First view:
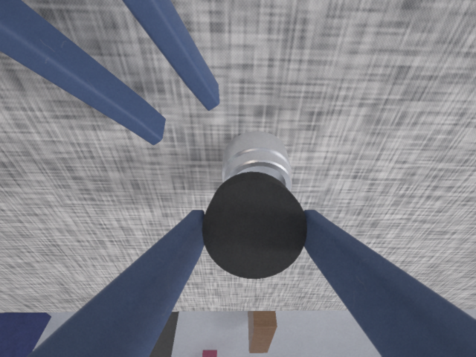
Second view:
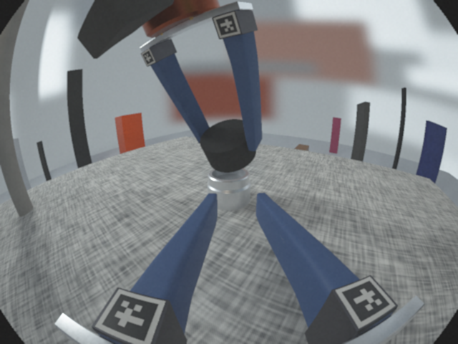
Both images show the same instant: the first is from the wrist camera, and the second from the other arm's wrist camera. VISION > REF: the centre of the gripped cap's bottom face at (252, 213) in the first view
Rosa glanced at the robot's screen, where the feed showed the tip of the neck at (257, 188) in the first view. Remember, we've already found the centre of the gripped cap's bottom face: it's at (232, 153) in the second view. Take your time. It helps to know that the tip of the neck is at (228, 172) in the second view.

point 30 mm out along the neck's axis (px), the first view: (261, 218)
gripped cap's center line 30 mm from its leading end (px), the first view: (254, 231)
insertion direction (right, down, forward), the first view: [-0.02, -0.65, 0.76]
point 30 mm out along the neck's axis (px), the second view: (228, 149)
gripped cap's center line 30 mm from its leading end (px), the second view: (225, 134)
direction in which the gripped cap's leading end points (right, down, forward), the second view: [0.27, 0.64, 0.72]
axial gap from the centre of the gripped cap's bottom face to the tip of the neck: 25.6 mm
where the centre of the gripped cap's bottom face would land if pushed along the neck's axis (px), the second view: (232, 173)
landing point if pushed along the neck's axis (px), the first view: (250, 188)

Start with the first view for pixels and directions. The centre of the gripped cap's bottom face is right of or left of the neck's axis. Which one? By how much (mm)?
left, 5.6 mm

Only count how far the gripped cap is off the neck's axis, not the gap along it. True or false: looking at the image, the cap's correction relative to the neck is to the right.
True

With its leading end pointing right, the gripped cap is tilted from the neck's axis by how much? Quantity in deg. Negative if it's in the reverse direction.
-2

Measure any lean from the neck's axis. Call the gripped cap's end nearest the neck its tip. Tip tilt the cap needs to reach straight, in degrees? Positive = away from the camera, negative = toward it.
-30°

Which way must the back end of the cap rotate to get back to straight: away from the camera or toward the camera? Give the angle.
Away from the camera, 30°

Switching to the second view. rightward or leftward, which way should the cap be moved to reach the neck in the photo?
leftward

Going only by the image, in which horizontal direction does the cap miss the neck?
Rightward
